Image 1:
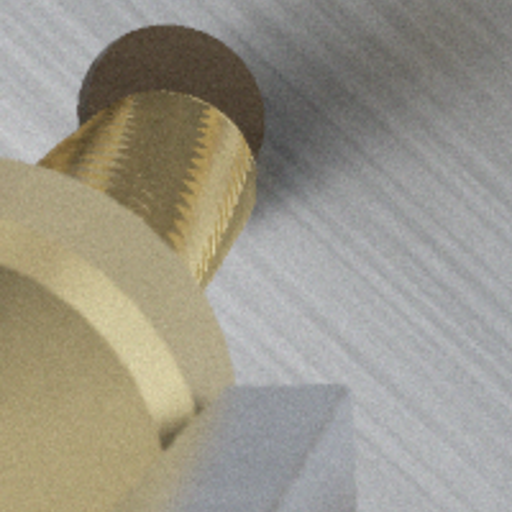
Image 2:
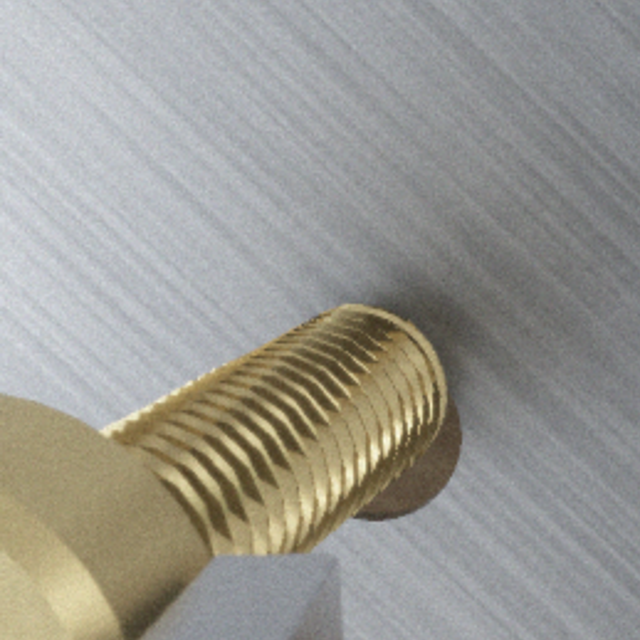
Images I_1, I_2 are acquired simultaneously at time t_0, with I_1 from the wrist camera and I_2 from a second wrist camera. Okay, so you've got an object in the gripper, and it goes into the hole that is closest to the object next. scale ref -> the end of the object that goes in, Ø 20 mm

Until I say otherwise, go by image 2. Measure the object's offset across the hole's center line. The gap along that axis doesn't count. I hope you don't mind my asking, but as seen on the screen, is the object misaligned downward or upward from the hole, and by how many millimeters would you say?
Upward, 6.0 mm
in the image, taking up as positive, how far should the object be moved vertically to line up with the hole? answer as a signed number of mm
-6.0 mm
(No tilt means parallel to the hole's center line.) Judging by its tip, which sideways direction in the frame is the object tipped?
Right
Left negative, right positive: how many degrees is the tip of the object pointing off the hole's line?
8°
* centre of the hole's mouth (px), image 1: (171, 117)
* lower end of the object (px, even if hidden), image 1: (164, 177)
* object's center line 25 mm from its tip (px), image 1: (109, 241)
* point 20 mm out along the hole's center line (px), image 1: (98, 160)
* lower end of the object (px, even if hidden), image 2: (366, 388)
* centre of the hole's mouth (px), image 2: (371, 434)
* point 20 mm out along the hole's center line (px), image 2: (325, 491)
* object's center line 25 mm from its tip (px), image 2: (266, 456)
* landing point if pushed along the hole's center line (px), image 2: (371, 382)
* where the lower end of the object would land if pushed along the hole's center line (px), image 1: (172, 171)
